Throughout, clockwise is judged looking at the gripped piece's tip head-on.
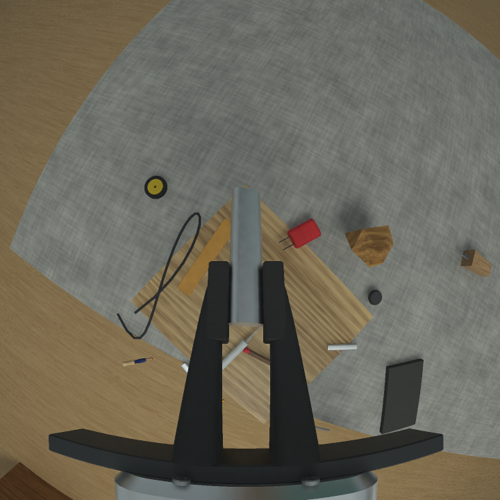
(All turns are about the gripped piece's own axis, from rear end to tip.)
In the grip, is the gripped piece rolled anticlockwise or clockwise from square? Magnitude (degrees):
anticlockwise, 18°
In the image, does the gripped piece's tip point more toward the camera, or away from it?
away
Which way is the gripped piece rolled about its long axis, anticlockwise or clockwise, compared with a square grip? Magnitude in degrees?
anticlockwise, 18°
